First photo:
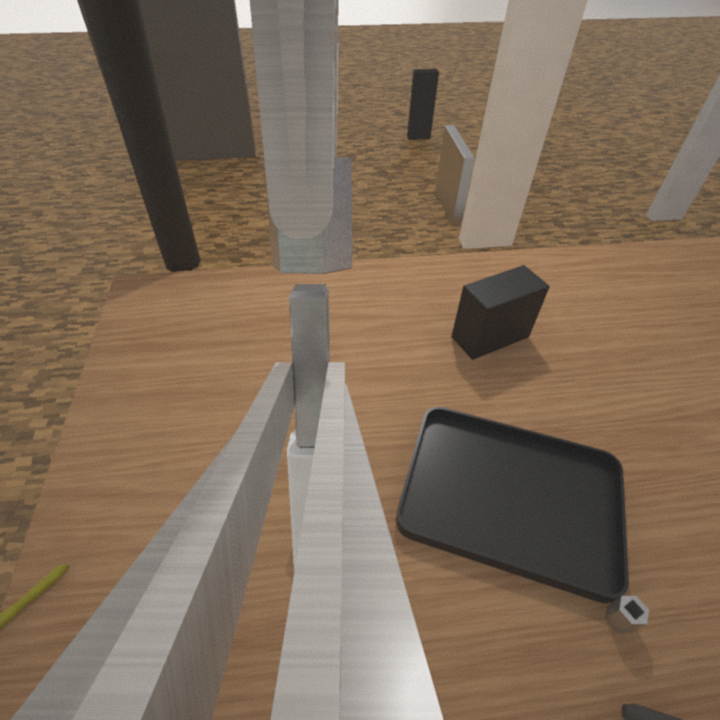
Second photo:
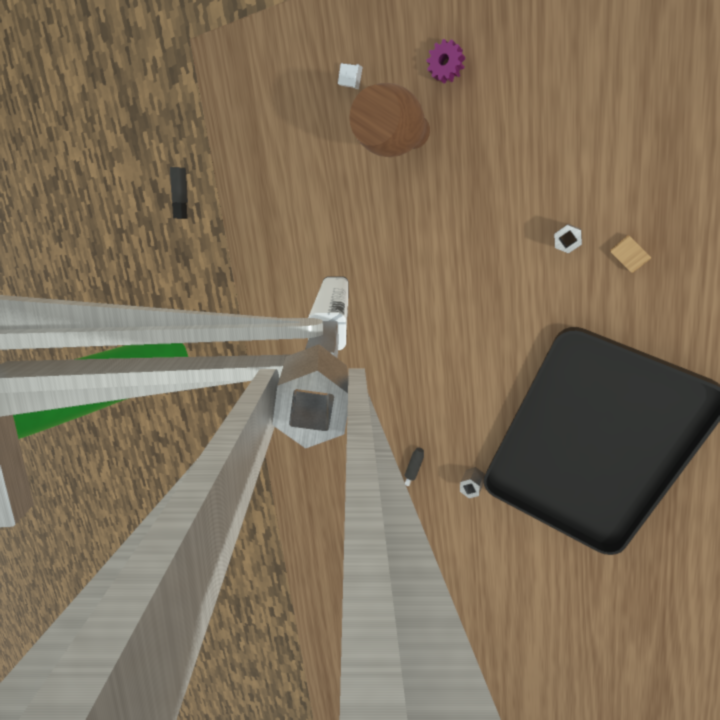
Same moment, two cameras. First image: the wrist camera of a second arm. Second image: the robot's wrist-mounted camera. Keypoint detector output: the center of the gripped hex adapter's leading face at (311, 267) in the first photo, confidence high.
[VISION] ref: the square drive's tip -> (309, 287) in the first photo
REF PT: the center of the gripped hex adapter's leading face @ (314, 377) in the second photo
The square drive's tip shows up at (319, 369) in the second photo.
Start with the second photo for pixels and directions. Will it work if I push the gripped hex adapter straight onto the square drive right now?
Not yet. Tilt the gripped hex adapter's tail end 3 degrees to the left, pivoting on its leading end. Turn it 10 degrees anticlockwise, as seen from its tail end. Move the gripped hex adapter 0.9 mm to the right and 1.1 mm toward the viewer. Then guide it straight on.
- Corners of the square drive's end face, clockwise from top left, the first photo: (295, 283), (325, 283), (324, 291), (292, 291)
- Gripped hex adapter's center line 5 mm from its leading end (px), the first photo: (310, 247)
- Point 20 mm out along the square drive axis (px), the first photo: (306, 204)
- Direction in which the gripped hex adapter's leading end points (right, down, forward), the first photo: [0.01, 0.94, 0.34]
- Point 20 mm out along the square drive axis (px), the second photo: (313, 393)
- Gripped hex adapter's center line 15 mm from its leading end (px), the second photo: (312, 395)
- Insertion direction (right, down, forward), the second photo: [0.01, -0.30, 0.95]
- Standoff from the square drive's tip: 5.2 mm
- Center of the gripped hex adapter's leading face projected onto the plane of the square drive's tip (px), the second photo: (315, 371)
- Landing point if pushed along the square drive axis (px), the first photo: (312, 288)

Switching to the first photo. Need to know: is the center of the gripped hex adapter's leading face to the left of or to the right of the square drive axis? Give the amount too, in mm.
0.7 mm right

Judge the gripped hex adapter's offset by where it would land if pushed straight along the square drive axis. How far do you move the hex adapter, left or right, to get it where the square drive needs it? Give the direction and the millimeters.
0.7 mm left

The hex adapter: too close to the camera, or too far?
Too close

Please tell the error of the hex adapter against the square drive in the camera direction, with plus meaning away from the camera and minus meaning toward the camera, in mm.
-1.2 mm
